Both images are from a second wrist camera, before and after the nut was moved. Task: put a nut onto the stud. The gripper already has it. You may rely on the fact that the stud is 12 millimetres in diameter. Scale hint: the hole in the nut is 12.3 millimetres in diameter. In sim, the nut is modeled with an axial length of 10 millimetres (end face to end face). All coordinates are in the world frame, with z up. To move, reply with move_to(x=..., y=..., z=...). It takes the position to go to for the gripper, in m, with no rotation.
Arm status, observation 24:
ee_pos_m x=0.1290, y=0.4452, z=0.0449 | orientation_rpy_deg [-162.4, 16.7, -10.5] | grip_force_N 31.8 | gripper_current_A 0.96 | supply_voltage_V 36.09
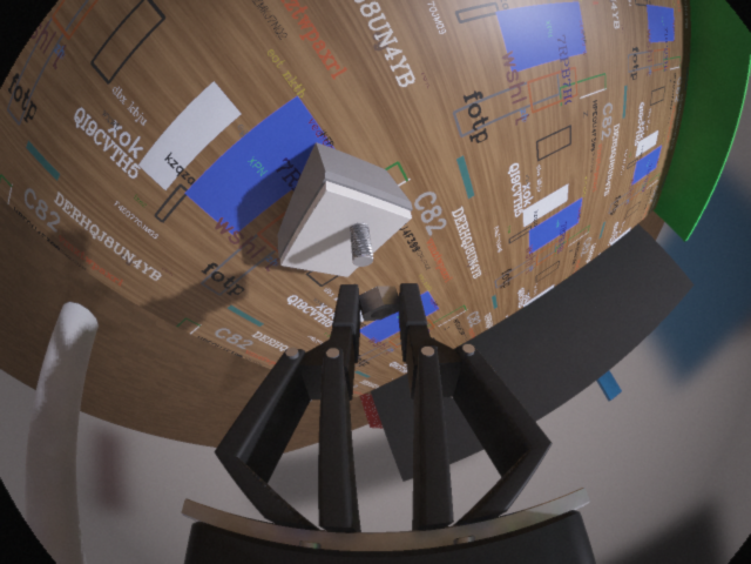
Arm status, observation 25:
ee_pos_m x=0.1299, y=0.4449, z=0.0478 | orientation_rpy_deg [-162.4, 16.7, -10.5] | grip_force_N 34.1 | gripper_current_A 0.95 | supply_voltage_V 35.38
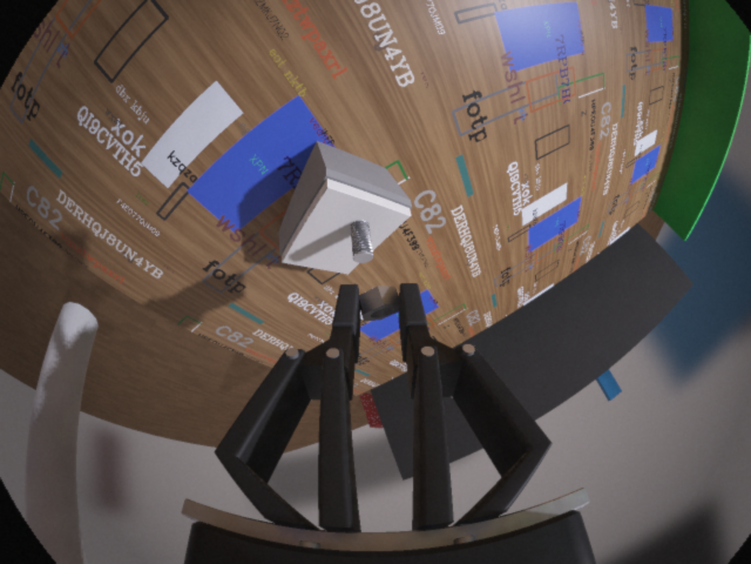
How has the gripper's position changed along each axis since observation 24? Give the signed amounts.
x=0.0009, y=-0.0003, z=0.0029

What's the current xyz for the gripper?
x=0.1299, y=0.4449, z=0.0478
